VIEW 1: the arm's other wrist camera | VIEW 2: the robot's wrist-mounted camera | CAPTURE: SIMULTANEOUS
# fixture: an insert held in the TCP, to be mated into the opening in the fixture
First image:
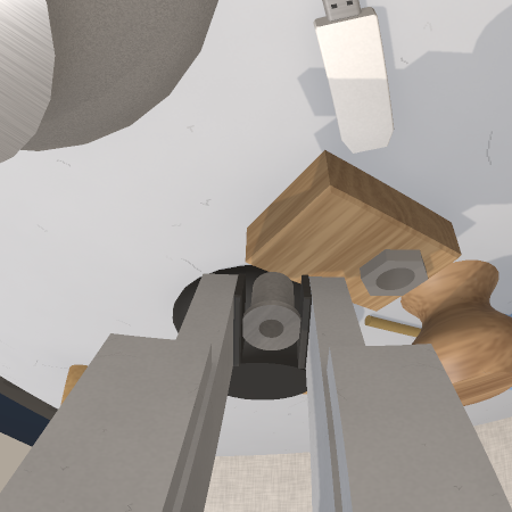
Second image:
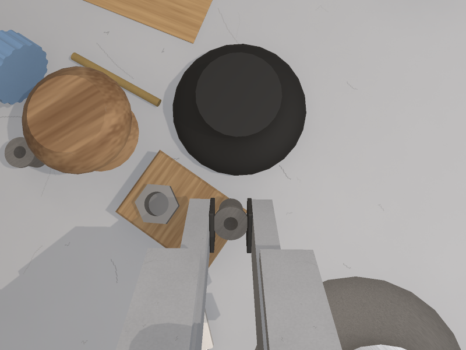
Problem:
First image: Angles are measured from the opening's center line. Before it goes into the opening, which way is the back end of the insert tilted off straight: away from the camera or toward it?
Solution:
The back end is tilted 21° toward the camera.
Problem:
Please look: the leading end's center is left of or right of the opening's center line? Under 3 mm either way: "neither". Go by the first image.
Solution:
Left
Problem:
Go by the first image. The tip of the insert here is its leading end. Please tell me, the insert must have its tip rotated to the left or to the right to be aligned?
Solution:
To the right.
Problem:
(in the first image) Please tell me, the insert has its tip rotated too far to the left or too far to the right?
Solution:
Too far to the left.
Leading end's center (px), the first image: (273, 288)
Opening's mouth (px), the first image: (395, 279)
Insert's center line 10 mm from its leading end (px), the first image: (272, 308)
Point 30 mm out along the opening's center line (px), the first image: (409, 363)
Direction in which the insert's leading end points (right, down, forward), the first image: [0.15, -0.37, 0.92]
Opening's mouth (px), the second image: (156, 203)
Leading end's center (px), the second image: (230, 209)
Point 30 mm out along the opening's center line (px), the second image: (142, 201)
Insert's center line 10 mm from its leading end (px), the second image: (230, 216)
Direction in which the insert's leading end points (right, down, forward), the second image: [0.00, -0.27, 0.96]
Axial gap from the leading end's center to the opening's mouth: 4.4 mm
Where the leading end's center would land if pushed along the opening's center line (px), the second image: (231, 209)
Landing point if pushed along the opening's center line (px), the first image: (273, 276)
